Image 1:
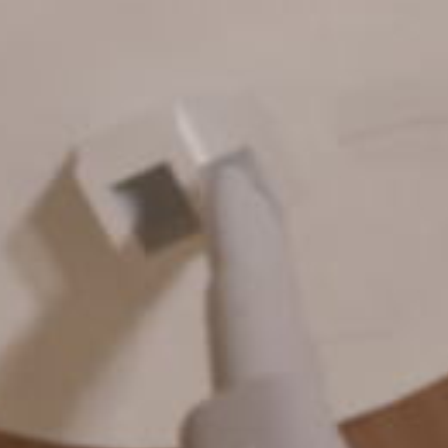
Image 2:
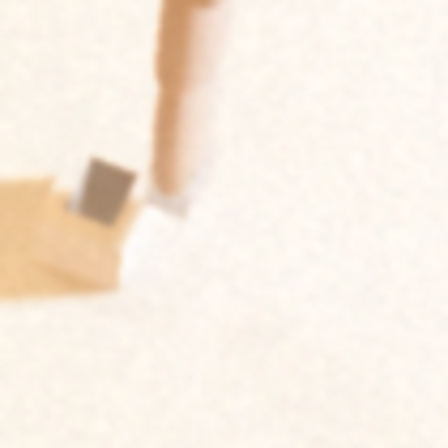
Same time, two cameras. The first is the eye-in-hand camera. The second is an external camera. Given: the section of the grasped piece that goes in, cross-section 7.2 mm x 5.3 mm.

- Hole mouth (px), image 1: (157, 208)
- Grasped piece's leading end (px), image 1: (240, 185)
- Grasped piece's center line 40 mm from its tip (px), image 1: (275, 415)
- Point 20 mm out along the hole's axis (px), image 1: (161, 307)
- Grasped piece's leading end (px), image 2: (177, 191)
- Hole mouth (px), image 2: (102, 191)
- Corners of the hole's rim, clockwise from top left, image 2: (90, 154), (140, 173), (113, 228), (63, 209)
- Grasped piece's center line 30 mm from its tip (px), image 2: (194, 42)
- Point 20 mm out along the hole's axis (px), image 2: (110, 95)
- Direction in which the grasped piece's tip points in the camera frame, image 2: [0.00, 0.45, 0.89]
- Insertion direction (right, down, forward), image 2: [0.00, 0.45, 0.89]
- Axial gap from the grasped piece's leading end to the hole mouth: 4.9 mm
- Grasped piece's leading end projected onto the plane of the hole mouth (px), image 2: (175, 214)
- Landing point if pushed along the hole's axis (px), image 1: (237, 164)
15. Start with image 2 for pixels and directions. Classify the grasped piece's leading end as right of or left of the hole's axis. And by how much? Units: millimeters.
Right, 8.7 mm
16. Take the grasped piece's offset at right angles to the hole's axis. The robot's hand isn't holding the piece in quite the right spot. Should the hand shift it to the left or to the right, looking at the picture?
It should shift it to the left.
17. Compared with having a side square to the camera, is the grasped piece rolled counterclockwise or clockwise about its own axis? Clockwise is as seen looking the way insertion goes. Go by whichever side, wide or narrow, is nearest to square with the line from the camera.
Clockwise
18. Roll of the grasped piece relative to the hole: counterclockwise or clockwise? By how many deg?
Clockwise, 0.7 deg
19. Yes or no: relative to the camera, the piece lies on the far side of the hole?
No
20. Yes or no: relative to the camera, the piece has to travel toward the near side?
No
